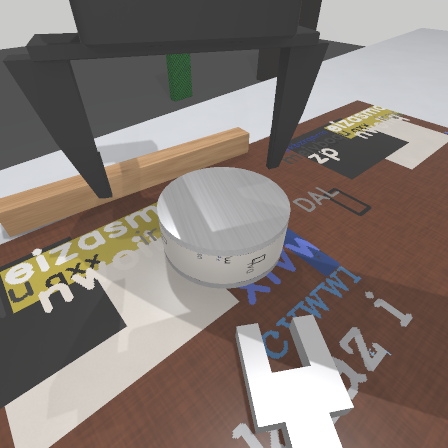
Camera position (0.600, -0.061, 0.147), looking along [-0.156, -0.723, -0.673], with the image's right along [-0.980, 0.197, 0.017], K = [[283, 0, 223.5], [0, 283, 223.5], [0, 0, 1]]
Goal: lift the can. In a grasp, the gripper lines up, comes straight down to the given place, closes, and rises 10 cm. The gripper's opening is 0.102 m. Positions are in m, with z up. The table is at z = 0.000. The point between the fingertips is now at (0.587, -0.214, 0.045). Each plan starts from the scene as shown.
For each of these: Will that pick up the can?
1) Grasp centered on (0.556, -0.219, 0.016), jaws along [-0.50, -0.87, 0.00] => No.
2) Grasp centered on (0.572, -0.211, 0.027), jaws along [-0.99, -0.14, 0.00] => Yes.
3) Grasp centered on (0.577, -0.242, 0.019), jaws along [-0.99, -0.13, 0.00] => No.
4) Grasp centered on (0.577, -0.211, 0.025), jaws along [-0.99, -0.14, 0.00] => Yes.
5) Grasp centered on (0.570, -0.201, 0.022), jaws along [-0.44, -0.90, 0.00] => Yes.
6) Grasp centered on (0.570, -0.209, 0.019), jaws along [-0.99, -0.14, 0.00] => Yes.
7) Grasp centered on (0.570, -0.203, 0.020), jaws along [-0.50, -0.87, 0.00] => Yes.
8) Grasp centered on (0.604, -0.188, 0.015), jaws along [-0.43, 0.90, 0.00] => No.
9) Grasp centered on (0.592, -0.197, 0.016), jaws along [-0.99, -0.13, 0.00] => No.
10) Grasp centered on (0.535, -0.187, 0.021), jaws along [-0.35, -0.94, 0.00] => No.
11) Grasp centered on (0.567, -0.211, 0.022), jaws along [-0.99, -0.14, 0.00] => Yes.
